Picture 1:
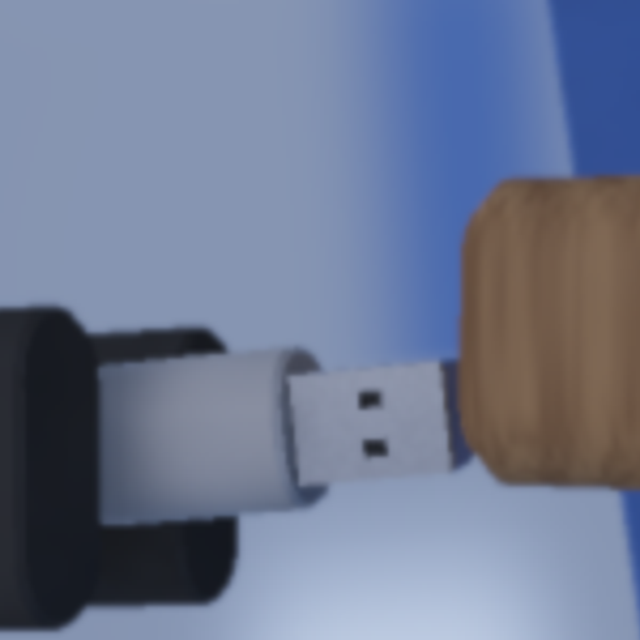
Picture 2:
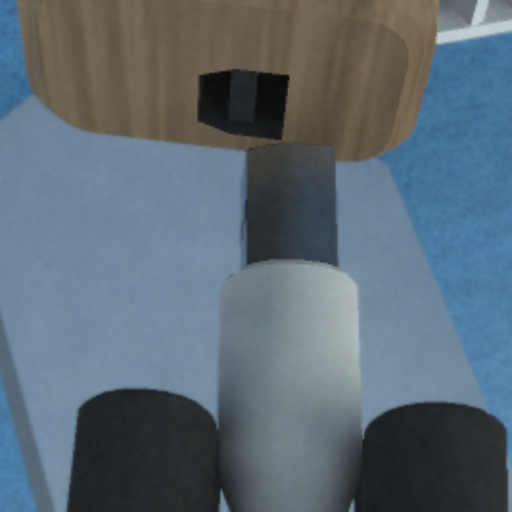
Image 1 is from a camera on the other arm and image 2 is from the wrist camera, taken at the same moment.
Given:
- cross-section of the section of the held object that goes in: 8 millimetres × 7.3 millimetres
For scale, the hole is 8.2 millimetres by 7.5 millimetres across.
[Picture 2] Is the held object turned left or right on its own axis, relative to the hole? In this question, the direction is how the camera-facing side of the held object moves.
right

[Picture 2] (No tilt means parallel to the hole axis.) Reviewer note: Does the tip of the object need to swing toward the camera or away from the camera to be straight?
The tip needs to swing 6° away from the camera.

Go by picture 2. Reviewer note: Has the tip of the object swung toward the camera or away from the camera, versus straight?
The tip has swung 6° toward the camera.

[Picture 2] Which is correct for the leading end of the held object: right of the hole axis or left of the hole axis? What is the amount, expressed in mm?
4.4 mm right

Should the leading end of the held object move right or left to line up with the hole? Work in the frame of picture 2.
left

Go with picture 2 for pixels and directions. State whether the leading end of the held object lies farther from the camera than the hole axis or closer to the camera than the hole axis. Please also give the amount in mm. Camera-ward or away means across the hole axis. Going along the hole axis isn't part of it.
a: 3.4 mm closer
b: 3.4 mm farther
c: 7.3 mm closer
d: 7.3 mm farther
b

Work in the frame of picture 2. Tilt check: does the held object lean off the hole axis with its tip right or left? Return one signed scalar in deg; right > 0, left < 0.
-7

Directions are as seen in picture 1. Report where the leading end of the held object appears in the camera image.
(462, 412)

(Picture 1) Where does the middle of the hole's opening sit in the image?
(527, 365)

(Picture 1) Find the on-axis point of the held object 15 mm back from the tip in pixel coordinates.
(270, 430)

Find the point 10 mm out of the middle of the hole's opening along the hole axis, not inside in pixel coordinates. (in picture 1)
(404, 363)

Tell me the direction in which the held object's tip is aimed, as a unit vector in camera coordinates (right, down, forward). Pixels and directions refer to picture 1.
[0.97, -0.10, -0.22]

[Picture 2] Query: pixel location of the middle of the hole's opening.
(241, 103)

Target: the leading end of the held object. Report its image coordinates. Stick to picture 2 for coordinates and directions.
(285, 167)

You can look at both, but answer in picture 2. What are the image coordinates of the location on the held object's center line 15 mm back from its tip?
(287, 324)

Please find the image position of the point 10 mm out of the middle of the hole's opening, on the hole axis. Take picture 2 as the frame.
(228, 198)

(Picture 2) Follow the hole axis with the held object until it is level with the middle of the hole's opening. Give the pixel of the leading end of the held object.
(289, 136)

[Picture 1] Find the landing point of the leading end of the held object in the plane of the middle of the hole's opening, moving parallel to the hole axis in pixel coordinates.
(505, 413)

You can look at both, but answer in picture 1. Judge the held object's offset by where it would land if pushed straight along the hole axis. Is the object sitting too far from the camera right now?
No

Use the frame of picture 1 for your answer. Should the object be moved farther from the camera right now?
Yes

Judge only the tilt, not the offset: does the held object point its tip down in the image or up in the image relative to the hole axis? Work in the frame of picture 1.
up

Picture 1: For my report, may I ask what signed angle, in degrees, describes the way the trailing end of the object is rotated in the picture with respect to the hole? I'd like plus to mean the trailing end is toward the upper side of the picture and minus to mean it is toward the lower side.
-6°
